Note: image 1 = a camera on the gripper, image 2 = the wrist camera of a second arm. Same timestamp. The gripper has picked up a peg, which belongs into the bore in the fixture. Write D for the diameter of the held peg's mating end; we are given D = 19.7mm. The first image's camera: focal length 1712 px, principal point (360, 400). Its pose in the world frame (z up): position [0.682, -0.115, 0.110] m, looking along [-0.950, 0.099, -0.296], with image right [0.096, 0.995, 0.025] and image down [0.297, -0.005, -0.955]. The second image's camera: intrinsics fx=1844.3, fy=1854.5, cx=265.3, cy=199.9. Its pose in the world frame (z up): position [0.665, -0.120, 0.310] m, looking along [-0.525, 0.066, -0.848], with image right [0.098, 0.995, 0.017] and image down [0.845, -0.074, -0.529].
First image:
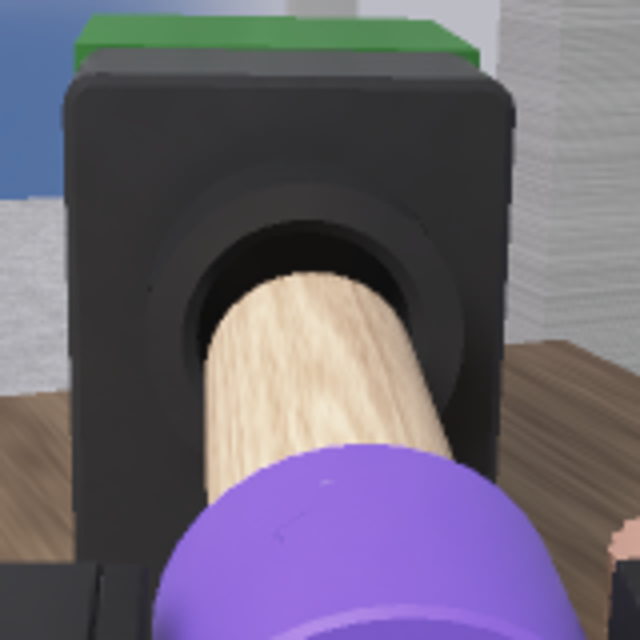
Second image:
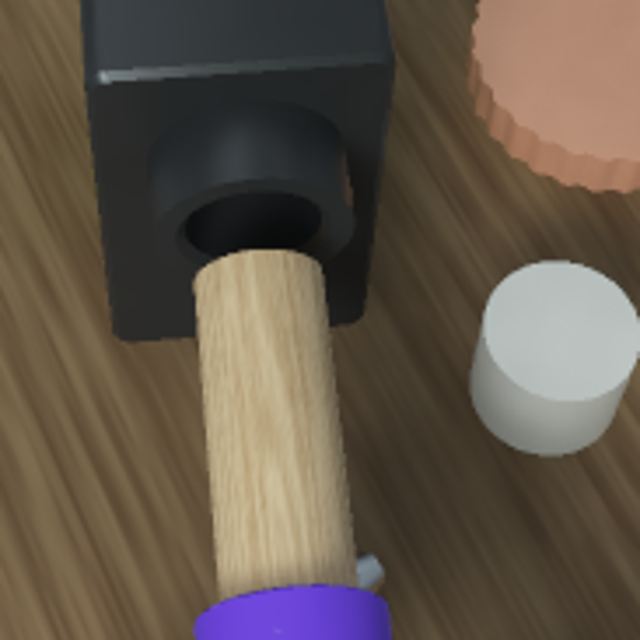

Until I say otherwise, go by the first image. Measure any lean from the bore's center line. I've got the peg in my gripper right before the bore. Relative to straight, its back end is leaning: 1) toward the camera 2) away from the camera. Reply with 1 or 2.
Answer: 2
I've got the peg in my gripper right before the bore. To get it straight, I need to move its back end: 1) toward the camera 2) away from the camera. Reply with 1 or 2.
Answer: 1
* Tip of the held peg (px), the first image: (310, 373)
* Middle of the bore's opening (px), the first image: (305, 341)
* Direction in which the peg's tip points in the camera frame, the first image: [-0.09, -0.34, 0.94]
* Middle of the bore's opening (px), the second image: (254, 233)
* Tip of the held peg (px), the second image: (258, 279)
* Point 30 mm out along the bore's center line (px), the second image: (273, 410)
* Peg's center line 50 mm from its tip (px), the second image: (289, 599)
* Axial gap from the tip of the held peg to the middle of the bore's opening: 7.5 mm
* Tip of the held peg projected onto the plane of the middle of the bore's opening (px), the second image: (253, 237)
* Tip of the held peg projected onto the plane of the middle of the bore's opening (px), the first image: (305, 352)
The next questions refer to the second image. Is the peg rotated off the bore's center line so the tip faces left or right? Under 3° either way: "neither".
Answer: neither
